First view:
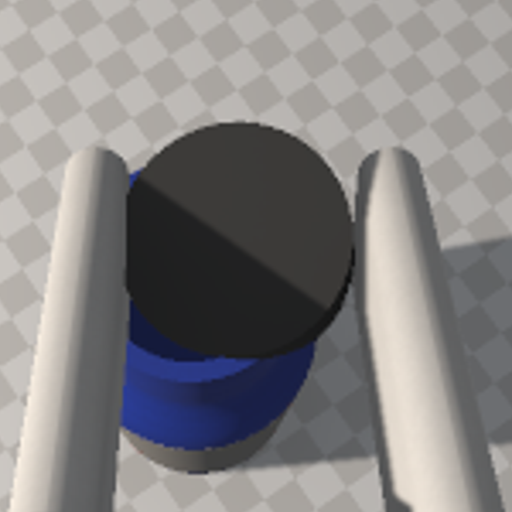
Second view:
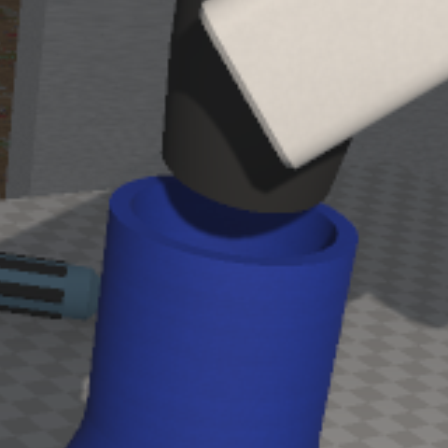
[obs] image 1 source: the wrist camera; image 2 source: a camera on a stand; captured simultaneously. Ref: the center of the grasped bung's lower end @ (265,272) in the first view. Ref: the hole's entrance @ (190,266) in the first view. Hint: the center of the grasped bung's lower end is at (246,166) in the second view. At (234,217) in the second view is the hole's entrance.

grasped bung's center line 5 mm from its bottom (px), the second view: (255,131)
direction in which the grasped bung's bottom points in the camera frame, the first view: [0.18, 0.19, 0.96]
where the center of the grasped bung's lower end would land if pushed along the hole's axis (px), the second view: (242,192)
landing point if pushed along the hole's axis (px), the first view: (264,278)
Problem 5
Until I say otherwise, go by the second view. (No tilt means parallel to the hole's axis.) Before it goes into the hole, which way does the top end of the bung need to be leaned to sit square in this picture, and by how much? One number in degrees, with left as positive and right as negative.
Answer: 4°
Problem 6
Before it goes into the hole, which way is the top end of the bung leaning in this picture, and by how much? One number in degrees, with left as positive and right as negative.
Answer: -4°
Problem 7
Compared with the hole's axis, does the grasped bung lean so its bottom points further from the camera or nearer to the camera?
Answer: further
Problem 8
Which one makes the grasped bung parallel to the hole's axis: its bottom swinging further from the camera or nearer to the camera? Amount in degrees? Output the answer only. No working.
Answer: 10° nearer
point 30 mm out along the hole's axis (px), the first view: (186,211)
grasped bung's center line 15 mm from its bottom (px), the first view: (249,255)
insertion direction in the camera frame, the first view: [0.00, 0.26, 0.97]
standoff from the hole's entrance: 4 mm
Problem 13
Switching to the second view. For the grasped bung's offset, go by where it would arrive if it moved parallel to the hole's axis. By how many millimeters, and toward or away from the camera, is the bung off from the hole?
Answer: 10 mm away from the camera.
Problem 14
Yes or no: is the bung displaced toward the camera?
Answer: No
